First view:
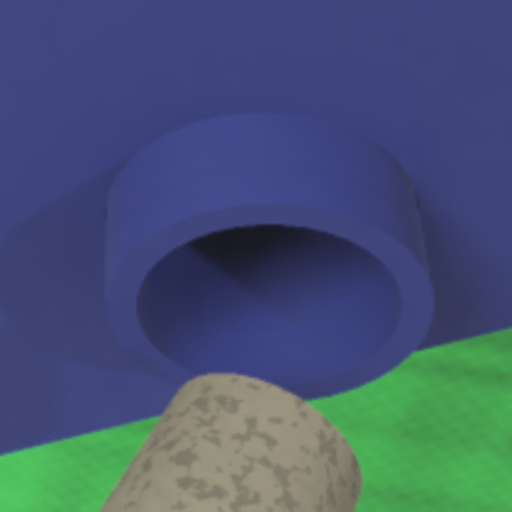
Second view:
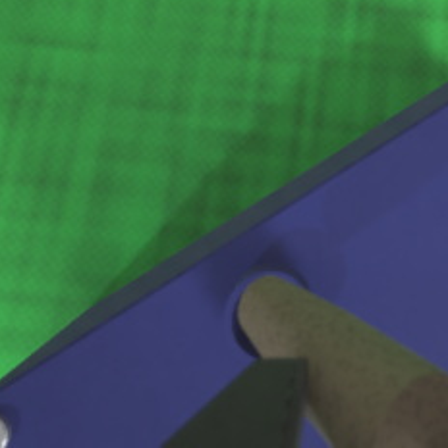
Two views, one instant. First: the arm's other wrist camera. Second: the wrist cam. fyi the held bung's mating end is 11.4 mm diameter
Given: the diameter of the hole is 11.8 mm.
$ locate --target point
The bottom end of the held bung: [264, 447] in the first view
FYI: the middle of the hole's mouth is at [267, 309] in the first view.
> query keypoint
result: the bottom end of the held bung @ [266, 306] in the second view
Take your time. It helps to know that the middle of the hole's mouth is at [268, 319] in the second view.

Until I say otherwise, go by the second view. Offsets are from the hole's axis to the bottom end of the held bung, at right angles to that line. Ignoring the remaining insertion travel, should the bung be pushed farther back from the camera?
Yes.
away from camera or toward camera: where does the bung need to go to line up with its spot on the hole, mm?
away from camera, 3 mm
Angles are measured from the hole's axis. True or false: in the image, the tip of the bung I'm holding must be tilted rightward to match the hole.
True
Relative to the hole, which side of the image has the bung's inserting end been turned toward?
Left
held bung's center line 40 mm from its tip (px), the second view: [407, 429]
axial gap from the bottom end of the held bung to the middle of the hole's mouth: 5 mm
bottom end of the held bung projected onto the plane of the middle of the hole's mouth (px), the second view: [269, 296]
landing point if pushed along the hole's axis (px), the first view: [256, 354]
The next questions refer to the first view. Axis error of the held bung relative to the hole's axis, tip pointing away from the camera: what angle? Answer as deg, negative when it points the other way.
+6.0
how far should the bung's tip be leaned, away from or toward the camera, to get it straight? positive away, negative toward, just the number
-6.0°
